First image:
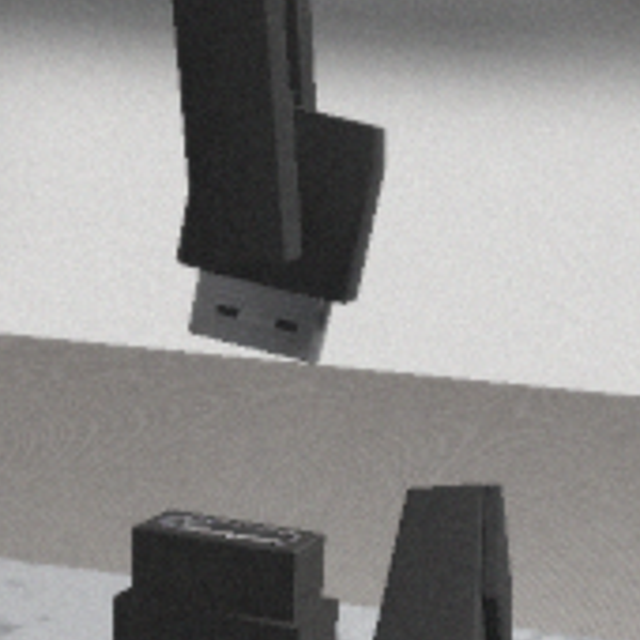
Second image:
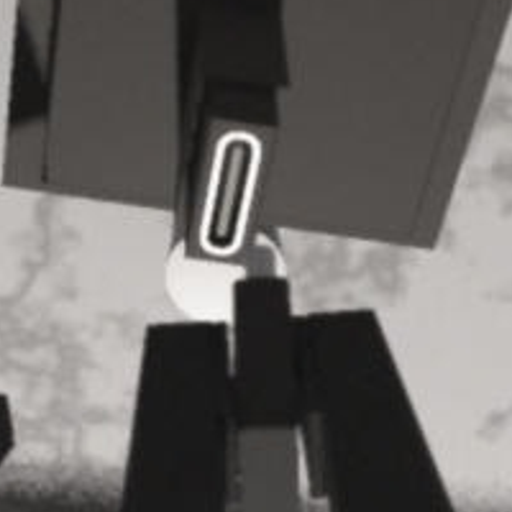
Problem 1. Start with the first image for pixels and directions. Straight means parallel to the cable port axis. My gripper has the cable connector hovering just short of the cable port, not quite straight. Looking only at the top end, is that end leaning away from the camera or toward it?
Toward the camera.

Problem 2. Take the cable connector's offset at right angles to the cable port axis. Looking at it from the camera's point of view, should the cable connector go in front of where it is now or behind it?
front

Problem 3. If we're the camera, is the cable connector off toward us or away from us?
away from us

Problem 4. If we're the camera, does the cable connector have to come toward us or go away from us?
toward us

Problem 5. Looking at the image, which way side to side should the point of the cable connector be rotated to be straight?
Right

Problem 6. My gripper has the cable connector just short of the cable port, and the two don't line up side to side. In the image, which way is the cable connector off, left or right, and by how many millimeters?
Right, 3.1 mm

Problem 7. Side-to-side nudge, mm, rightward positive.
-3.1 mm
